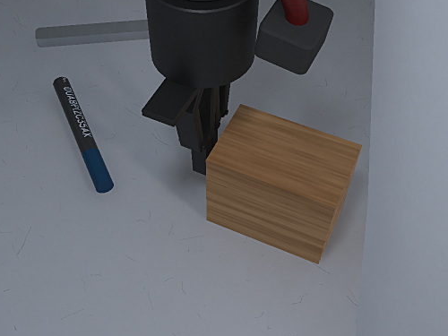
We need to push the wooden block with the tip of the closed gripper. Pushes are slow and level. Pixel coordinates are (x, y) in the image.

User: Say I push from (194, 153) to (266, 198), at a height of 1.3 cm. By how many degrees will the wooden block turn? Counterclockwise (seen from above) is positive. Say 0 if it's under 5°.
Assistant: 0
